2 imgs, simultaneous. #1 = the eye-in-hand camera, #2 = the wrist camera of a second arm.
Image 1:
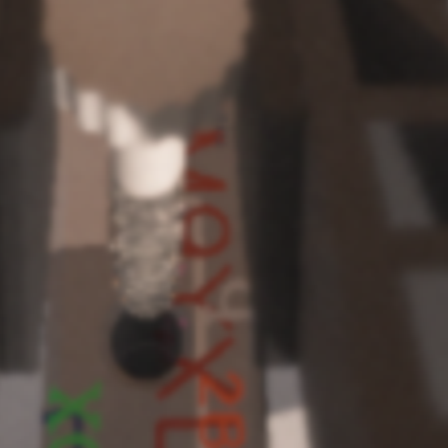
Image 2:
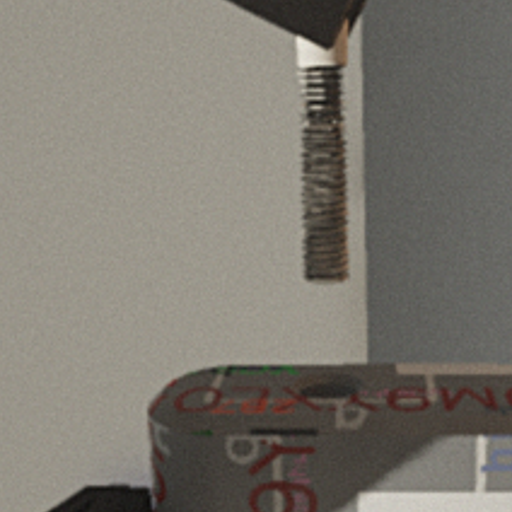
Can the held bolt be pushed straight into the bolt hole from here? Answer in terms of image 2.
Yes. It's lined up and straight, so push it straight in.
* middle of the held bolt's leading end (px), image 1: [146, 283]
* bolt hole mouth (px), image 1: [147, 337]
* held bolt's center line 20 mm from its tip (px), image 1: [146, 135]
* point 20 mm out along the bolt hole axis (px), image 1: [146, 210]
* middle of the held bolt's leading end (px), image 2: [326, 278]
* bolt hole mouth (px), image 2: [327, 385]
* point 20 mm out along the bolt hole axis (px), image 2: [324, 149]
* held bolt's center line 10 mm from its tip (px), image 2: [324, 157]
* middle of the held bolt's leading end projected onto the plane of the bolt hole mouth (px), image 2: [327, 385]
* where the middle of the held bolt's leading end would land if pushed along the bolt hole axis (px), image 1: [147, 337]
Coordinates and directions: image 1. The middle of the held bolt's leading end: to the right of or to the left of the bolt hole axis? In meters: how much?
0.0000 m
